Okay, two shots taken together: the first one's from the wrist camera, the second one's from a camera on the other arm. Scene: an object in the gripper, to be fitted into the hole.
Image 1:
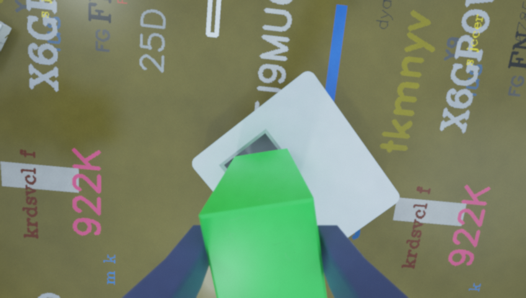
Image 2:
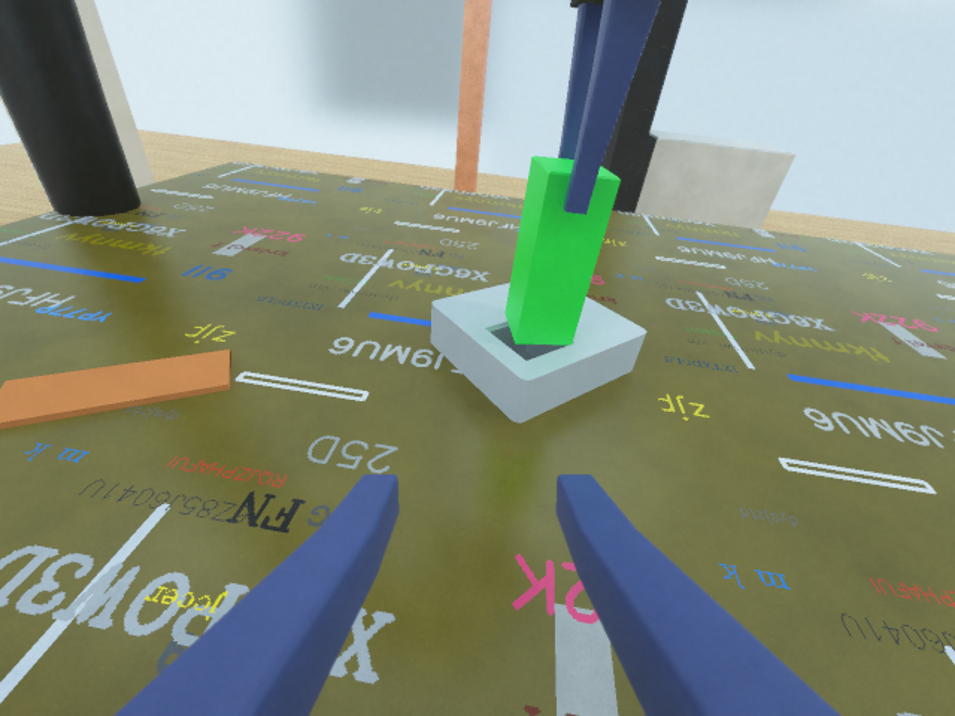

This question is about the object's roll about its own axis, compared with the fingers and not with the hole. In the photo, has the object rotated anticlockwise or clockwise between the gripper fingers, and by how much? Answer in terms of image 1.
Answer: It has rotated 9° anticlockwise between the fingers.
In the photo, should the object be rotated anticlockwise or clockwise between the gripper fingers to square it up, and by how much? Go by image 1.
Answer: It should be rotated 9° clockwise between the fingers.
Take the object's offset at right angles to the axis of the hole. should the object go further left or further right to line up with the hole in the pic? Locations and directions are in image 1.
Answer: further left
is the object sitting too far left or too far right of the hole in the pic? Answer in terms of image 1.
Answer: too far right
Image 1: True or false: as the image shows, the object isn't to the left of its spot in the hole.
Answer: True
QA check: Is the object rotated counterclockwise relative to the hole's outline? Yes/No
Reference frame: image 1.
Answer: No
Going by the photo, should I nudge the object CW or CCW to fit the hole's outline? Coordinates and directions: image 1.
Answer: Nudge it 28° CCW.
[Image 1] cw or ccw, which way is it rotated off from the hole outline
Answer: cw
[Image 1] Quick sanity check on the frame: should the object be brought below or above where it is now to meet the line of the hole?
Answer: Above
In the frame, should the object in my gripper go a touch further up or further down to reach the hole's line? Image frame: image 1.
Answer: up
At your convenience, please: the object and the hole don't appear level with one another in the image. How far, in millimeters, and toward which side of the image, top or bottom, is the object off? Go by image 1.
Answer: Toward the bottom, 3.8 mm
